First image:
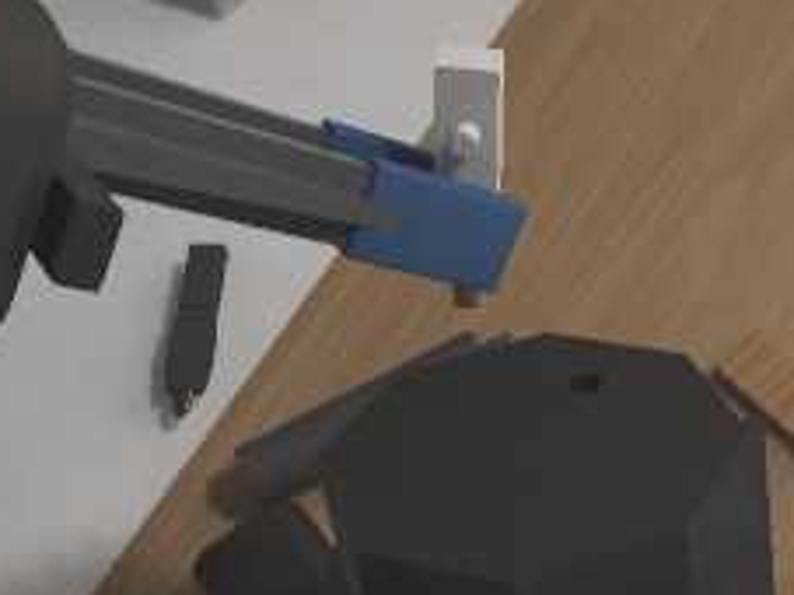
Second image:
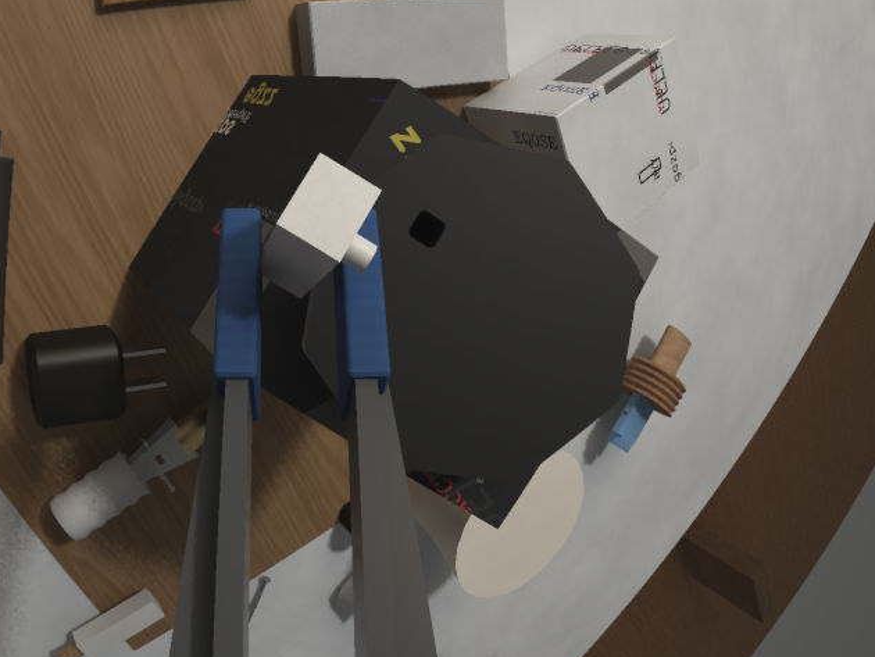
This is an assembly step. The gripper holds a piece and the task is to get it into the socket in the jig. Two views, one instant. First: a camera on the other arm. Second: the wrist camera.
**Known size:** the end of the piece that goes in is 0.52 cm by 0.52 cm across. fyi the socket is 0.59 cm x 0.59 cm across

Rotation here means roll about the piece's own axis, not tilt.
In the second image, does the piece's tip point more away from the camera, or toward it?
away
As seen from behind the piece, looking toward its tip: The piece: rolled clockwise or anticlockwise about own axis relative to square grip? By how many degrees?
clockwise, 31°
